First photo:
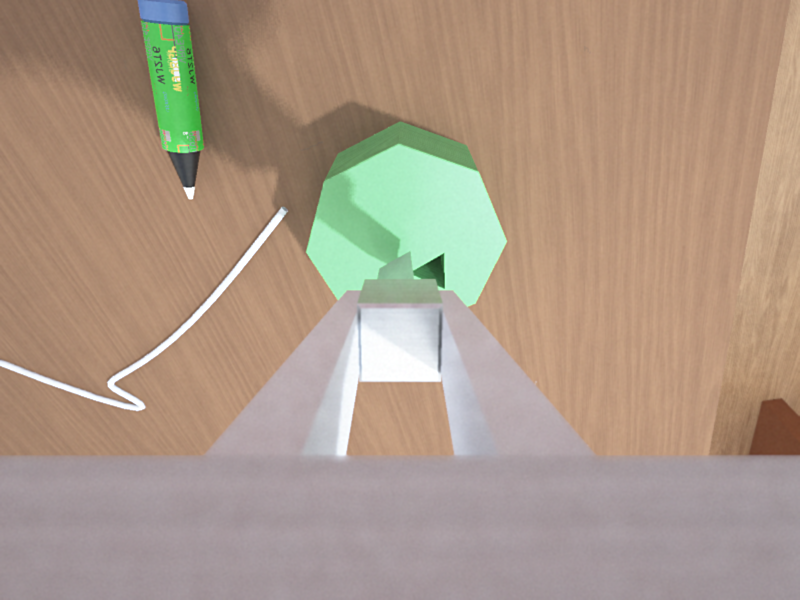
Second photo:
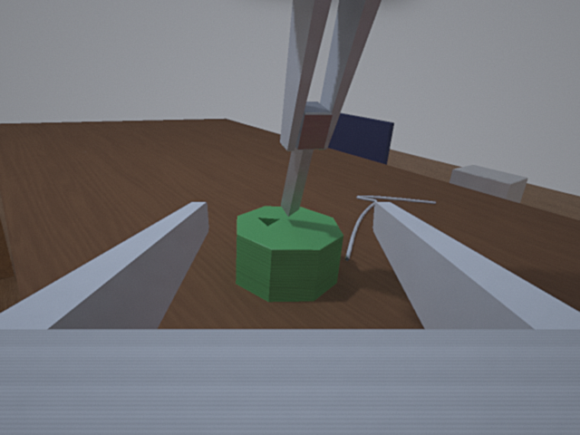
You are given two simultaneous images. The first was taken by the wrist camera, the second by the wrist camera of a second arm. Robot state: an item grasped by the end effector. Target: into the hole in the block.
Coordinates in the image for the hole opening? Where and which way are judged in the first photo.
(432, 272)
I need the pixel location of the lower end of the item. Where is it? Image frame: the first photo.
(399, 268)
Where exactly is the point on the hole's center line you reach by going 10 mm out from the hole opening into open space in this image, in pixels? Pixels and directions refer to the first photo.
(433, 282)
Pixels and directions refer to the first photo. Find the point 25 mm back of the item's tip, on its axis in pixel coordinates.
(399, 282)
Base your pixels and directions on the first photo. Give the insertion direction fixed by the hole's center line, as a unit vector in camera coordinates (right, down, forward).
[0.01, -0.53, 0.85]
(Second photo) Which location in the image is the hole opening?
(268, 220)
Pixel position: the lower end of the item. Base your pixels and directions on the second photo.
(289, 210)
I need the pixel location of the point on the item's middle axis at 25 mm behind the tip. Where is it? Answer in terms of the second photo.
(294, 185)
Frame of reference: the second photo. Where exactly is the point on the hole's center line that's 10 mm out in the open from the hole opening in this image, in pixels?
(269, 209)
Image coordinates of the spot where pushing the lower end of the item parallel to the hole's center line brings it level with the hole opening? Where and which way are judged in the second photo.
(288, 222)
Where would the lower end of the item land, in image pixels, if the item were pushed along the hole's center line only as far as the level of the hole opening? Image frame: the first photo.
(400, 257)
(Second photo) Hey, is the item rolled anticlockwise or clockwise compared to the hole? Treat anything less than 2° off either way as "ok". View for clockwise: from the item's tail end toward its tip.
clockwise
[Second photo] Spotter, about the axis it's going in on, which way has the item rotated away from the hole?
Clockwise
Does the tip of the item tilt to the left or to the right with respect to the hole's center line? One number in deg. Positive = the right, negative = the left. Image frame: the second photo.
-6
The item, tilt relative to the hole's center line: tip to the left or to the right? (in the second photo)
left
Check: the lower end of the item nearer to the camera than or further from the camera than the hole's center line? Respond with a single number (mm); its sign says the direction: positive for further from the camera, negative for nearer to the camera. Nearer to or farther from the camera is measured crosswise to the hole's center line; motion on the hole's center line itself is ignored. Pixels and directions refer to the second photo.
0
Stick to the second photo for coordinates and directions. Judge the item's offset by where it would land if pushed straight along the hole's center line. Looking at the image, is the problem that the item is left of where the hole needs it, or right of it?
It's right of it.
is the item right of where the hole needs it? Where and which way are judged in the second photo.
yes
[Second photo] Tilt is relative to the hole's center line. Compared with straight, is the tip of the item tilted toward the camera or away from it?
The tip is tilted 14° away from the camera.
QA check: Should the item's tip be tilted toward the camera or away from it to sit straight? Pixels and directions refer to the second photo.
The tip should be tilted 14° toward the camera.
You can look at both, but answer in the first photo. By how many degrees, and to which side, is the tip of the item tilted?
2° to the left
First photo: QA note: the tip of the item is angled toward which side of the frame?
Left
